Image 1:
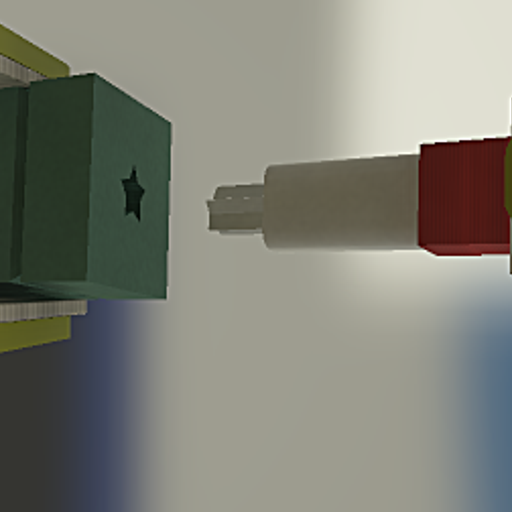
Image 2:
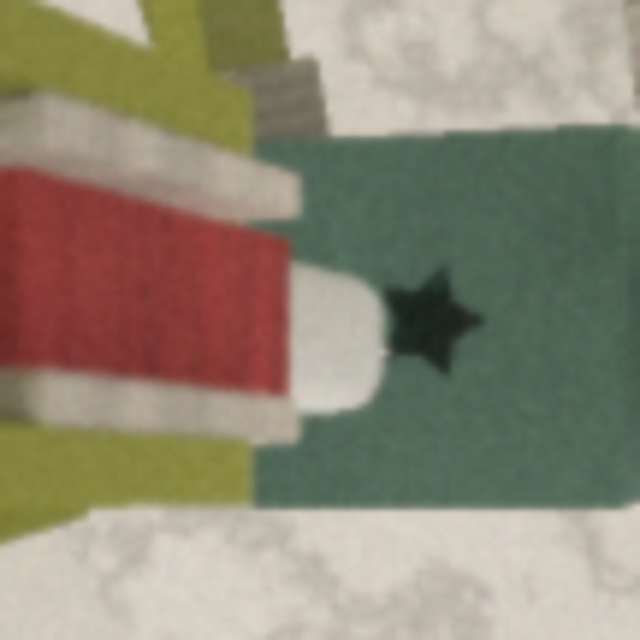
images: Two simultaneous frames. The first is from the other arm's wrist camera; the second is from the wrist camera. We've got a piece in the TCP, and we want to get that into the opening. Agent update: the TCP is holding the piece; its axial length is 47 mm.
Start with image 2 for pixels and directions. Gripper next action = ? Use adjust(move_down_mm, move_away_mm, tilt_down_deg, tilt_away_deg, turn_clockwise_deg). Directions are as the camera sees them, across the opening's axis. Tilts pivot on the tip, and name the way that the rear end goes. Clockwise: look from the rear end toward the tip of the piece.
adjust(-1.2, -2.1, 5, -1, 0)
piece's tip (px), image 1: [215, 212]
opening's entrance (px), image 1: [133, 194]
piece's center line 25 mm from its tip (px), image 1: [496, 198]
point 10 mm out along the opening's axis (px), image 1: [228, 188]
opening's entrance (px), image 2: [427, 321]
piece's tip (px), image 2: [342, 351]
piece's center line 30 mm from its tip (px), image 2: [101, 308]
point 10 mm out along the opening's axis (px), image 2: [371, 325]
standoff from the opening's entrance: 8.3 mm
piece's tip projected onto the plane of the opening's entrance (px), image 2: [390, 347]
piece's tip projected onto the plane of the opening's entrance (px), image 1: [137, 216]
